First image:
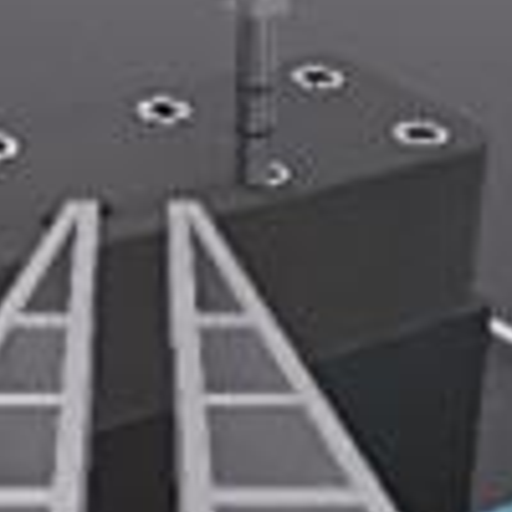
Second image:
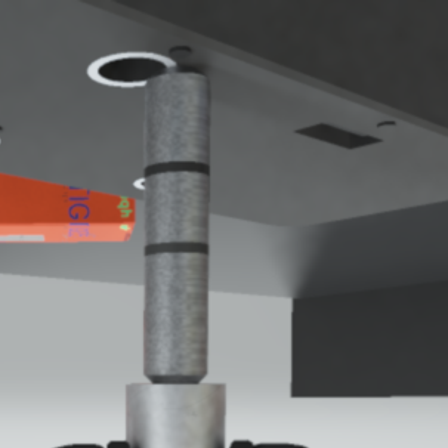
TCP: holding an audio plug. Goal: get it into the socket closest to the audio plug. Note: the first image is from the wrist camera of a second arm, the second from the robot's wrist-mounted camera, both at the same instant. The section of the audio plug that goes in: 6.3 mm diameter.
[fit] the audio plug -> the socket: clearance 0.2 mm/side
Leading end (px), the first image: [250, 181]
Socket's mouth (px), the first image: [260, 172]
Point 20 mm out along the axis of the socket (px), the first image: [268, 59]
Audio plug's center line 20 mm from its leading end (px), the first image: [255, 66]
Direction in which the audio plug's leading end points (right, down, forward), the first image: [-0.02, 0.96, 0.27]
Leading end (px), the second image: [177, 73]
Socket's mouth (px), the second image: [132, 69]
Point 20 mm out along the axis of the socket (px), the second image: [132, 279]
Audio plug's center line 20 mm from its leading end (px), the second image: [176, 282]
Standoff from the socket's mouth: 0.2 mm
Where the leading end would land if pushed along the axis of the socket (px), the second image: [177, 71]
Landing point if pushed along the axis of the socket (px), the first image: [250, 182]
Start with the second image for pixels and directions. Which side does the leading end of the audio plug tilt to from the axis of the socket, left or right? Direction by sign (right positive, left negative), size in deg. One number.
0
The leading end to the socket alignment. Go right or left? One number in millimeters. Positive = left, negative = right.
4.3
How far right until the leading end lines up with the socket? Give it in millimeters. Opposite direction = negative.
-4.3
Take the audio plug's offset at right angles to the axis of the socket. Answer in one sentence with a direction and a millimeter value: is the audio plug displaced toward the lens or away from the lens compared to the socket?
It is displaced 1.0 mm away from the lens.
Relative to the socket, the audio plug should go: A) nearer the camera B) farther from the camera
A
